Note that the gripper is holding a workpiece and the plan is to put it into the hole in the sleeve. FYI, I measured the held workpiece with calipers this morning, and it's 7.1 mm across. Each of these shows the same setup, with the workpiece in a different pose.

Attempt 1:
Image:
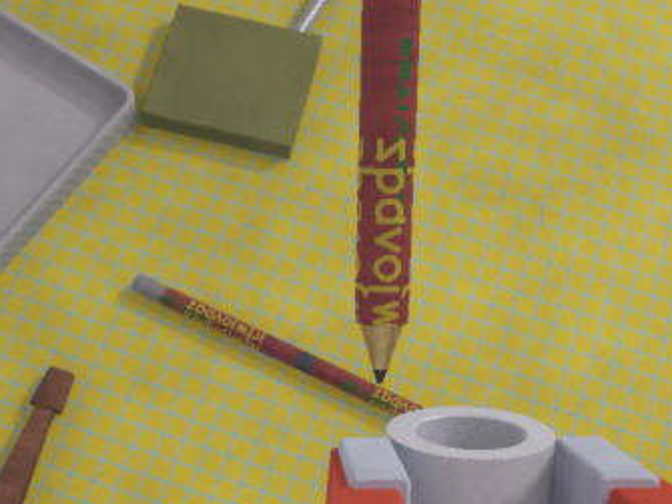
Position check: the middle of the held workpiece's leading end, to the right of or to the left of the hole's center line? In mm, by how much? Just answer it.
12.3 mm left
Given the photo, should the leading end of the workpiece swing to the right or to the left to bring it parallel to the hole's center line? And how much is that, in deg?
0 deg
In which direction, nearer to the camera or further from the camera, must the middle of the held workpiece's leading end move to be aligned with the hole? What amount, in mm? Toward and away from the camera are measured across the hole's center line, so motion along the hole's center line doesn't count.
0.1 mm nearer
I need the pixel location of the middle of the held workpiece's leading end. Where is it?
(379, 383)
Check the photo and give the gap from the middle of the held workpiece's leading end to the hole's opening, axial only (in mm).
6.1

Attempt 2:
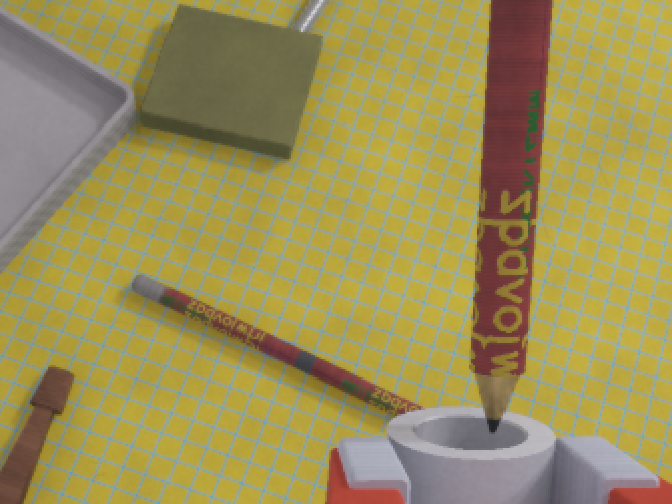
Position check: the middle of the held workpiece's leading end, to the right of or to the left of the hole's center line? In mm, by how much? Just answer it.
3.1 mm right
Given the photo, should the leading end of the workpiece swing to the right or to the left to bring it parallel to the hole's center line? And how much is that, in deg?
0 deg
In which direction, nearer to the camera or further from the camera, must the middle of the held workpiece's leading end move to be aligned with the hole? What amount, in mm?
0.3 mm further
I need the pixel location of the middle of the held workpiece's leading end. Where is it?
(493, 432)
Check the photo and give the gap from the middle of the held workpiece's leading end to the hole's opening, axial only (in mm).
0.2

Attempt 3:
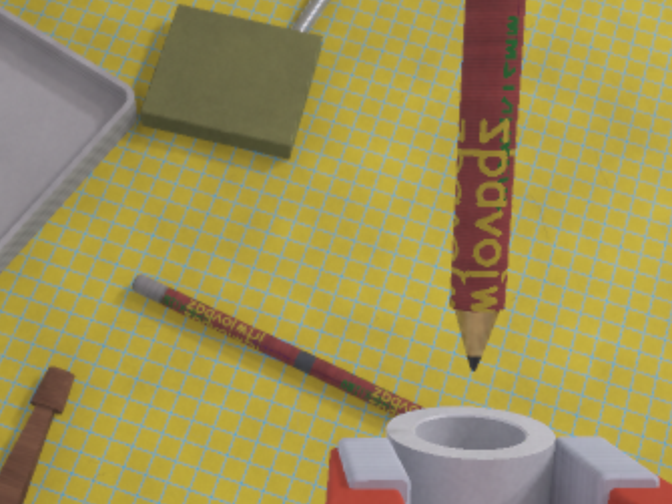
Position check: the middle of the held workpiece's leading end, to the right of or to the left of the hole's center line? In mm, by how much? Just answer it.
0.0 mm
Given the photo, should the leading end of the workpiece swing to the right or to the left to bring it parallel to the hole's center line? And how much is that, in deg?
0 deg
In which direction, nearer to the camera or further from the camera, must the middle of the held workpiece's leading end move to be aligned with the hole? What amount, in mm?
0.0 mm
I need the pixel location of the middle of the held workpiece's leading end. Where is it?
(473, 370)
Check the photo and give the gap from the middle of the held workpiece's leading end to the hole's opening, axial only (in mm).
8.4

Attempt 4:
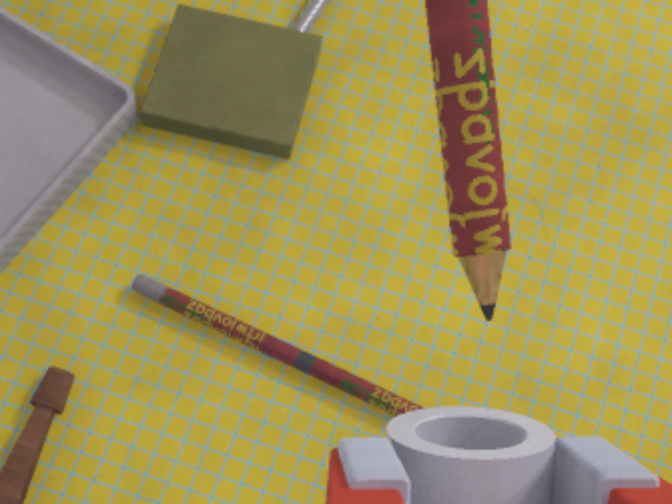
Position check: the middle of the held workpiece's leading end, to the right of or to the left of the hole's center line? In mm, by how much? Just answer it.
1.6 mm right
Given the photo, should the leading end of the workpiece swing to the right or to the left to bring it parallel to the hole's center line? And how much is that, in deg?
9 deg left
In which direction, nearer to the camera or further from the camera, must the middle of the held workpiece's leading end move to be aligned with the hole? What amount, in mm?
4.6 mm further
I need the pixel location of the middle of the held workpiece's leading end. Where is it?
(489, 320)
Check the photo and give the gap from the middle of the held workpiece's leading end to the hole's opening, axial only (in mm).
16.3

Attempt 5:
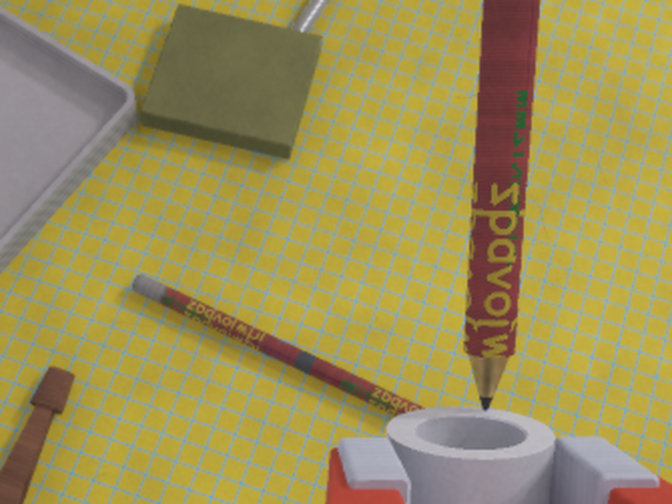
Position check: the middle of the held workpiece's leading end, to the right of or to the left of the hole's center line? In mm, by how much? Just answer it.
1.9 mm right
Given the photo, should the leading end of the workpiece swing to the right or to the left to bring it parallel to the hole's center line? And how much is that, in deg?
0 deg
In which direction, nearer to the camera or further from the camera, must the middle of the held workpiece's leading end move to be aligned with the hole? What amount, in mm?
9.6 mm nearer
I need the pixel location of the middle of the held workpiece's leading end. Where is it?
(485, 409)
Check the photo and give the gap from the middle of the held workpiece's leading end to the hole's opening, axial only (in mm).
0.2
